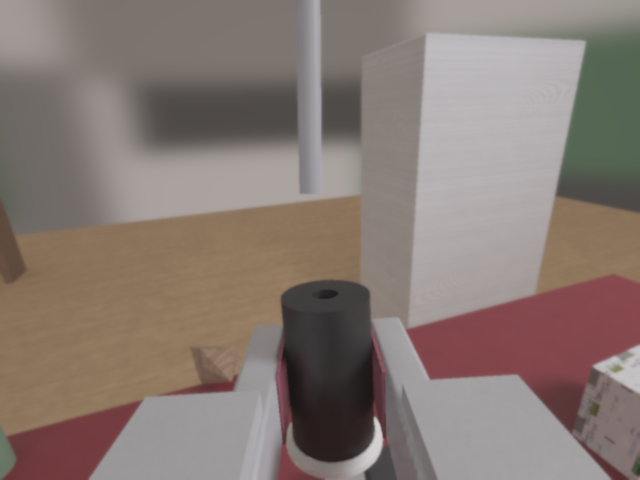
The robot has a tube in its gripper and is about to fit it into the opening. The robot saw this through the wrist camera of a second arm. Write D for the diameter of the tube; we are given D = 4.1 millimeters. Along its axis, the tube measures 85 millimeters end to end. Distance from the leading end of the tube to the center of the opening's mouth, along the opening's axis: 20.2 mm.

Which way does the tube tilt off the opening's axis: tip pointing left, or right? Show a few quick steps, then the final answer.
Tip at (310, 193)
30 mm back along its center line: (308, 16)
If it were straight, that would be at (298, 14)
The difference has a component of 9.8 px right
At about 5.9 px/mm, that's 9.8 / 5.9 = 1.7 mm
Its rear end leans asin(1.7 / 30) = 3° that way, so its tip points left
=> Left

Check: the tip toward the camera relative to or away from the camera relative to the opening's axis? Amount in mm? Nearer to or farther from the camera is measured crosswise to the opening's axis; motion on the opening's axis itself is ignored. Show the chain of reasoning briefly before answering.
Tip at (310, 193), opening at (325, 294)
Gap along the axis ≈ 20.2 mm
Pushed straight in, it lands at (317, 295)
Its miss has a component of 1.2 px toward the camera
Scale that way ≈ 1.82 px/mm
Offset = 1.2 / 1.82 = 0.7 mm
=> 0.7 mm toward

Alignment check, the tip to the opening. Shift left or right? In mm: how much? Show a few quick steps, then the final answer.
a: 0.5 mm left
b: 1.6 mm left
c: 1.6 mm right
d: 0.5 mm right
Tip at (310, 193), opening at (325, 294)
Gap along the axis ≈ 20.2 mm
Pushed straight in, it lands at (317, 295)
Its miss has a component of 7.9 px left
Scale that way ≈ 5.02 px/mm
Offset = 7.9 / 5.02 = 1.6 mm
=> c

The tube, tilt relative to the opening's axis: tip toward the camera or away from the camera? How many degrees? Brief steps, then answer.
Tip at (310, 193)
30 mm back along its center line: (308, 16)
If it were straight, that would be at (298, 14)
The difference has a component of 2.3 px away from the camera
At about 2.63 px/mm, that's 2.3 / 2.63 = 0.9 mm
Its rear end leans asin(0.9 / 30) = 2° that way, so its tip points toward the camera
=> 2° toward

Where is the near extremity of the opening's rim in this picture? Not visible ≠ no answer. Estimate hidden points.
(325, 299)

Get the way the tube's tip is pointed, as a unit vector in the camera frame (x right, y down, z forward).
[0.01, 0.98, 0.17]
